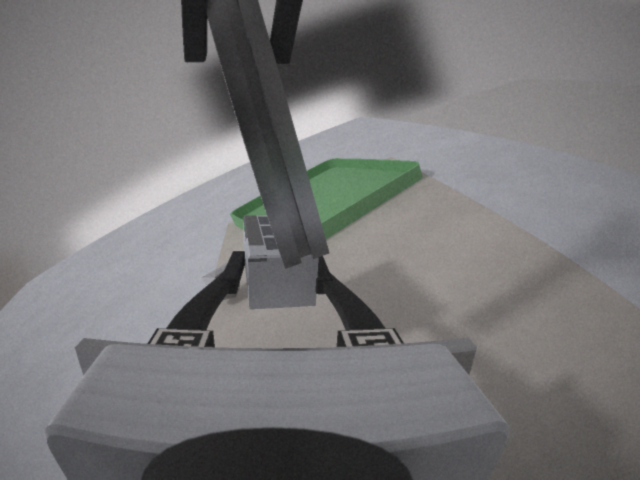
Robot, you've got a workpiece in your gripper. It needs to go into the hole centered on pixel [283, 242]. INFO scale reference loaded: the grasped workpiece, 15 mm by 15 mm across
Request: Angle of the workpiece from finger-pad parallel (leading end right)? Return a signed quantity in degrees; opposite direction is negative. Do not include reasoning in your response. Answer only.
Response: +18
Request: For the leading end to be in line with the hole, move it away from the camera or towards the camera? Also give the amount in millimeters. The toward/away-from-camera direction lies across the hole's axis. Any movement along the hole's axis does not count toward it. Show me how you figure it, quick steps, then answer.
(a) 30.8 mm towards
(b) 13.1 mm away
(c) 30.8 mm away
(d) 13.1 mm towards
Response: Leading end at (303, 253), hole at (283, 242)
Gap along the axis ≈ 7.0 mm
Pushed straight in, it lands at (302, 272)
Its miss has a component of 28.3 px towards the camera
Scale that way ≈ 0.92 px/mm
Offset = 28.3 / 0.92 = 30.8 mm
So: c
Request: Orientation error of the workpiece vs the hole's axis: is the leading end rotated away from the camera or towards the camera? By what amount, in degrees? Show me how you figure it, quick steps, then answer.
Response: If it were straight, the workpiece would be seen about 70° from end-on
It's seen about 67° from end-on
Its back end leans 70 - 67 = 3° towards the camera, so its leading end points away from the camera
So: Away, 3°
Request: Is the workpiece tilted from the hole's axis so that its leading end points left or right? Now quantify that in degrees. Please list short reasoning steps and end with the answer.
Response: Leading end at (303, 253)
50 mm back along its center line: (258, 106)
If it were straight, that would be at (310, 100)
The difference has a component of 51.0 px left
At about 3.28 px/mm, that's 51.0 / 3.28 = 15.5 mm
Its back end leans asin(15.5 / 50) = 18° that way, so its leading end points right
So: Right, 18°
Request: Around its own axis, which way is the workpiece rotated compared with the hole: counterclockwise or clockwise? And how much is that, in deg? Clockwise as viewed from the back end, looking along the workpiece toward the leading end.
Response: 0°
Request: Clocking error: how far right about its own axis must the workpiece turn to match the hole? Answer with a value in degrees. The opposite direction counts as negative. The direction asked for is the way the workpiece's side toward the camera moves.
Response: 0
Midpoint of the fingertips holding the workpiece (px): (237, 56)
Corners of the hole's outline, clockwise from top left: (263, 237), (299, 236), (306, 248), (266, 249)
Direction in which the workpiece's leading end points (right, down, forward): [0.25, 0.89, 0.38]
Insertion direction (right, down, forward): [-0.06, 0.94, 0.32]
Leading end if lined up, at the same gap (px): (284, 227)
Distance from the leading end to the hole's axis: 31.7 mm
